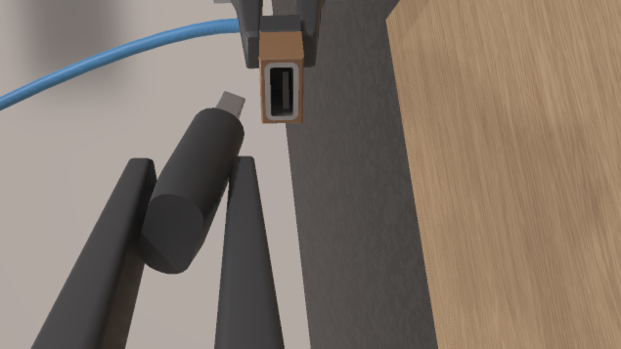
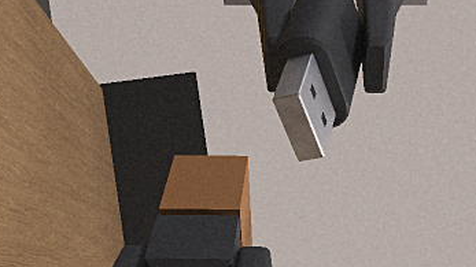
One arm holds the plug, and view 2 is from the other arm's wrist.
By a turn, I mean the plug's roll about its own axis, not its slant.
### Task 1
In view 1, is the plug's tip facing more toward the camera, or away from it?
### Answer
away
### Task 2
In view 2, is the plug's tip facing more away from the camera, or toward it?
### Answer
toward
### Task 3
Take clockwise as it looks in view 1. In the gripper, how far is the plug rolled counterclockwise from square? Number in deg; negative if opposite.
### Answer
-20
